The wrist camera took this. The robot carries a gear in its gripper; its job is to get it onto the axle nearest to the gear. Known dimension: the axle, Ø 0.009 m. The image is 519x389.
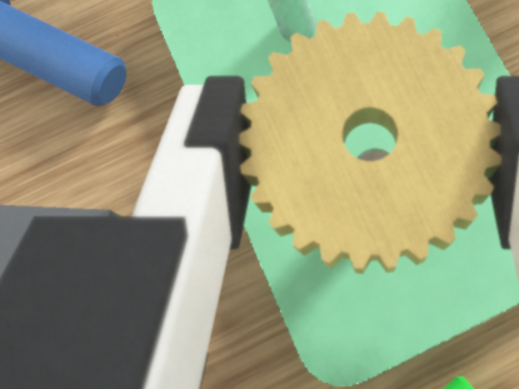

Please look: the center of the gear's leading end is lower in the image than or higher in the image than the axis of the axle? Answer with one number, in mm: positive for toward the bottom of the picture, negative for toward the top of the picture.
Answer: -1.4

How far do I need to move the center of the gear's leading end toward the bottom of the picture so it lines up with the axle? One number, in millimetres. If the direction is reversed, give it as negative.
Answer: 1.4

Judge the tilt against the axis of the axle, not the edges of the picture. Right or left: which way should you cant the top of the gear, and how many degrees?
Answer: Left, 3 degrees

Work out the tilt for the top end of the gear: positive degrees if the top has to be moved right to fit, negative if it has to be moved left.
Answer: -3°
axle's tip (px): [374, 168]
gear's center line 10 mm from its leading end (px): [370, 135]
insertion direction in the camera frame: [0.06, 0.31, 0.95]
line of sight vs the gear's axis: 13°

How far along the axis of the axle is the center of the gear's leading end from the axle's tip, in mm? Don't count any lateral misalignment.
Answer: Hard to tell from nearly end-on: about 0 to 14 mm. A side view would help.
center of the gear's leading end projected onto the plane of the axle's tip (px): [372, 161]
